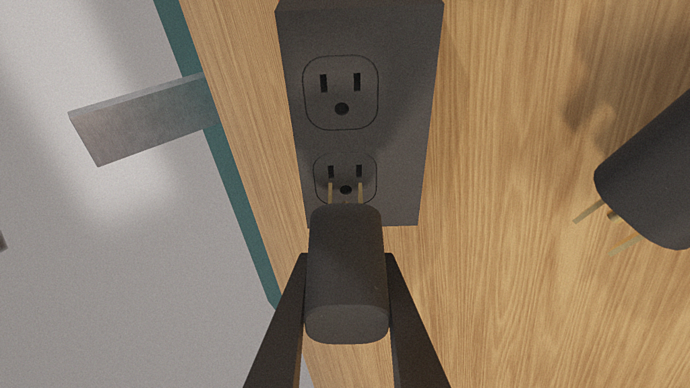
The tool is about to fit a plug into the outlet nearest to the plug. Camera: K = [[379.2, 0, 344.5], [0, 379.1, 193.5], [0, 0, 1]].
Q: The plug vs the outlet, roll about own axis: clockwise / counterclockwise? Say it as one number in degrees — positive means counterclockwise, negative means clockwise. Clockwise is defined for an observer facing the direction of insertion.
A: -2
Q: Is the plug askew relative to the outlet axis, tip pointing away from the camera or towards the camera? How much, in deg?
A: towards, 7°
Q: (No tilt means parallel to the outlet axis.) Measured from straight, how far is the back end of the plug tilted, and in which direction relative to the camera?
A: 7°, away from the camera
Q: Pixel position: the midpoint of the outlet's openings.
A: (345, 180)
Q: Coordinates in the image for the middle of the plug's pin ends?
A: (345, 195)
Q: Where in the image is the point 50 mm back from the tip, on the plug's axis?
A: (346, 299)
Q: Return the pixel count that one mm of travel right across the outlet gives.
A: 2.2
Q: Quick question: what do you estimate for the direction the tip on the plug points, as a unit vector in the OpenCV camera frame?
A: [-0.01, -0.74, 0.67]
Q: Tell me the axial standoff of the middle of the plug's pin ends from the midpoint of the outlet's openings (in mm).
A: 9.8 mm
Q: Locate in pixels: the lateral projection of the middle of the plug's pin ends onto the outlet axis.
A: (345, 194)
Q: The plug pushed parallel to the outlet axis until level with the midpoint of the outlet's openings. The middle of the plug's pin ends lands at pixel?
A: (345, 181)
